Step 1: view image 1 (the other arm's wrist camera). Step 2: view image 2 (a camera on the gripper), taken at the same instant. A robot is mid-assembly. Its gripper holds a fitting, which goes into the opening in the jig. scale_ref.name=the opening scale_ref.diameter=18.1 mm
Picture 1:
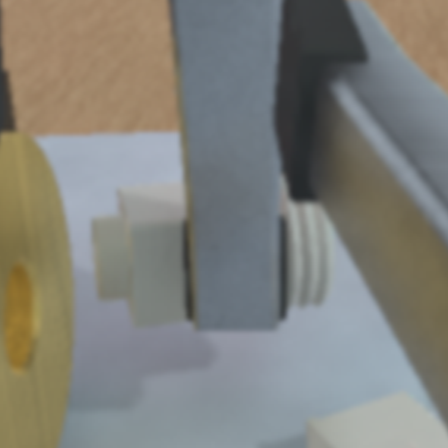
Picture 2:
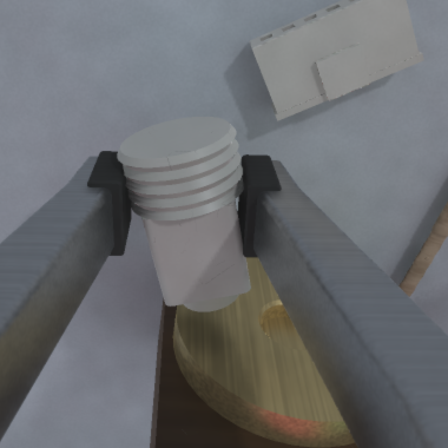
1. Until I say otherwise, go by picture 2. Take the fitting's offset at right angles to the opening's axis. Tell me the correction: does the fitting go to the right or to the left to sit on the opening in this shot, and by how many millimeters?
To the right, 23.3 millimeters
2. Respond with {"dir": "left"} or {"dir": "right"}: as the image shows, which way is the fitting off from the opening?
{"dir": "left"}
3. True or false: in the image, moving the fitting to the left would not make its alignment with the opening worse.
False
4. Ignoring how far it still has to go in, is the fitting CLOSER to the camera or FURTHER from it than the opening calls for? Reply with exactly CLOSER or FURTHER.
CLOSER
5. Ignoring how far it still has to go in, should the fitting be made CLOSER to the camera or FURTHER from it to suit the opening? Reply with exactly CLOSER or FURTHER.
FURTHER
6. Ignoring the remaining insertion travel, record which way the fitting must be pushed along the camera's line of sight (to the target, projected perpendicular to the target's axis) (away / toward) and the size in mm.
Away, 4.9 mm
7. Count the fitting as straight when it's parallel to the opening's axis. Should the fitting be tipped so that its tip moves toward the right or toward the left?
Its tip should move toward the left.
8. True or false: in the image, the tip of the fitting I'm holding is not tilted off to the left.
True
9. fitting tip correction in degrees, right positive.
-19
